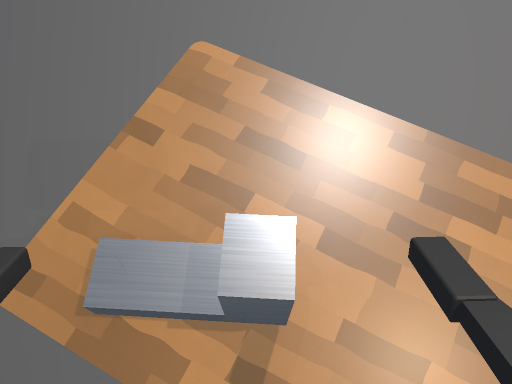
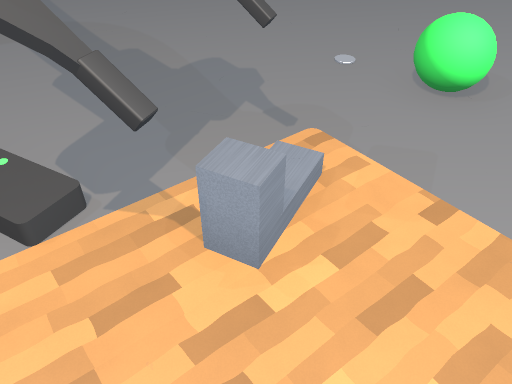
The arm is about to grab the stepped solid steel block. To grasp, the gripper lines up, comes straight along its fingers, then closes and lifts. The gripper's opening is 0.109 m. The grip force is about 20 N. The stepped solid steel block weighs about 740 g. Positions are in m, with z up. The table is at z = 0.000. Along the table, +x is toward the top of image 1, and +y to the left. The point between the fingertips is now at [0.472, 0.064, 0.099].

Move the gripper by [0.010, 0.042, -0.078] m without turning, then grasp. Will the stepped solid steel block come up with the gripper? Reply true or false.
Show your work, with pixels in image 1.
Open fingertips: [26, 290] and [261, 284]
Their height above the table: 0.021 m
Way in: a finger hits the stepped solid steel block at [284, 309].
Answer: false

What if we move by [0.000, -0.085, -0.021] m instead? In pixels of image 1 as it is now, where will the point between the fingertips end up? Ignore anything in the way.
[482, 272]

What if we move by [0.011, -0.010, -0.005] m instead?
[255, 221]
